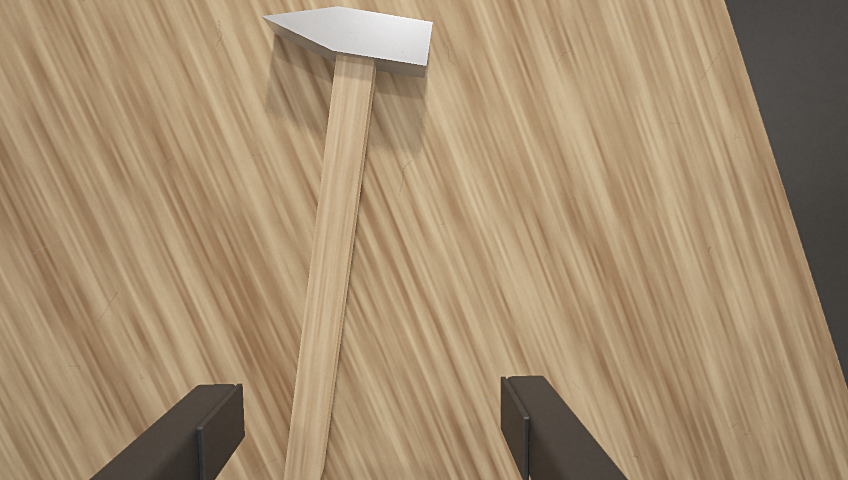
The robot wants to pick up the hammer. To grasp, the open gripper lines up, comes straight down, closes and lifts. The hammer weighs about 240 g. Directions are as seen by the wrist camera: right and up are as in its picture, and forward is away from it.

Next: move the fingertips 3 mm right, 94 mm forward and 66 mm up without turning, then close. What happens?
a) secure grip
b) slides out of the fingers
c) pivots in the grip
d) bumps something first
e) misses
d

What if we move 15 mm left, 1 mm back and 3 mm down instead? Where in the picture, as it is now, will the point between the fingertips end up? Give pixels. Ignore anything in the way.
(322, 415)

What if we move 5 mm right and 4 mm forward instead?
(391, 400)

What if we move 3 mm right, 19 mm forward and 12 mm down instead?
(389, 418)

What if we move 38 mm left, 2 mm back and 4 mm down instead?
(244, 421)

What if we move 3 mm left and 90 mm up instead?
(363, 109)

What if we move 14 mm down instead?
(373, 452)

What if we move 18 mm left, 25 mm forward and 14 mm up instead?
(332, 340)
